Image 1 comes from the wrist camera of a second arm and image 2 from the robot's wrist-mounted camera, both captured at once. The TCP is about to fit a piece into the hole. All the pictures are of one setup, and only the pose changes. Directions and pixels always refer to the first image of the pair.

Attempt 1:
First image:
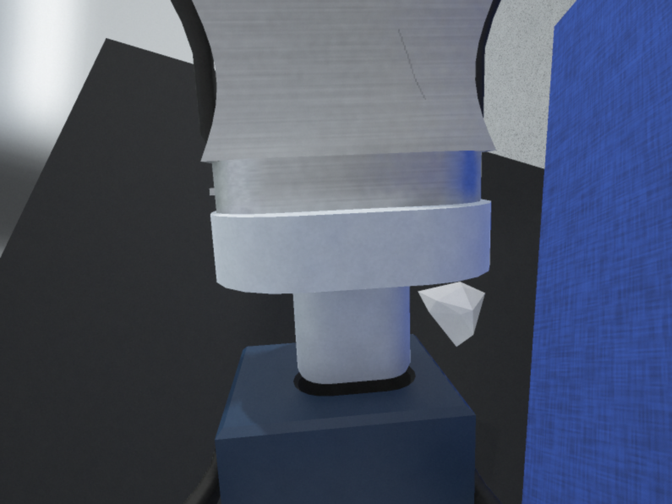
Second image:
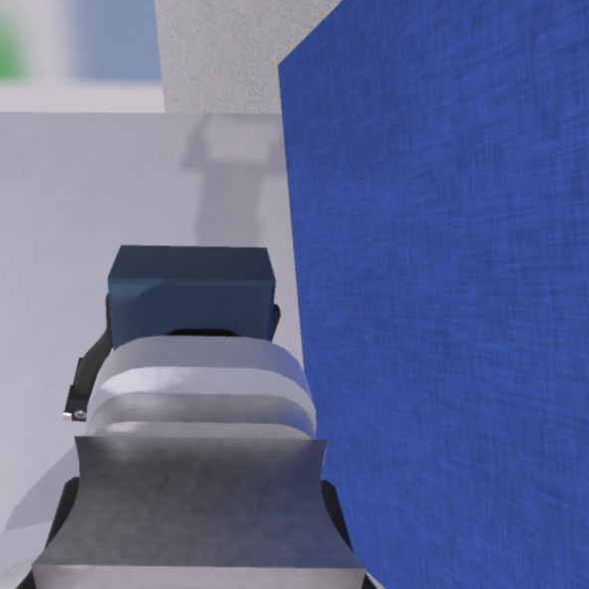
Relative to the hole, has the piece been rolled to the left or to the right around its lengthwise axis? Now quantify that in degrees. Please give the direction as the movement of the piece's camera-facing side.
0 deg
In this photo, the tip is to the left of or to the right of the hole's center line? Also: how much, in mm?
0 mm
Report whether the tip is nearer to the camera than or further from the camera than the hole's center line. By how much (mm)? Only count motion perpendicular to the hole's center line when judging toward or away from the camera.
0 mm
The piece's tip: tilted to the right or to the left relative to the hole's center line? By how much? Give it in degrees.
0 deg
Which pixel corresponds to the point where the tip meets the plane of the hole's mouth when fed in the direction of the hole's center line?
(354, 376)

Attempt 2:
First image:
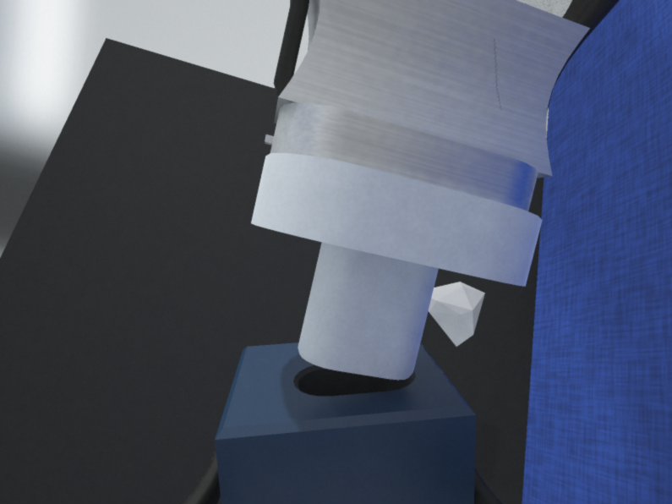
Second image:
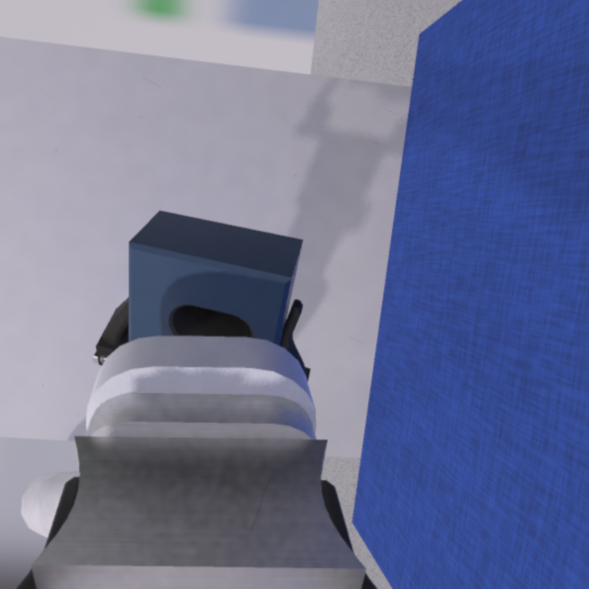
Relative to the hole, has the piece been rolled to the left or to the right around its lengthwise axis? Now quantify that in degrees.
right, 5 deg
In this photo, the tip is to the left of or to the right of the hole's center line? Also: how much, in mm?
0 mm
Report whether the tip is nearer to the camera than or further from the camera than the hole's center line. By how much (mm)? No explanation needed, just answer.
nearer, 6 mm
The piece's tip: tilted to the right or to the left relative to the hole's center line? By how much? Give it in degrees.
left, 15 deg
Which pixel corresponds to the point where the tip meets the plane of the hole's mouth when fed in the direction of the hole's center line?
(355, 387)
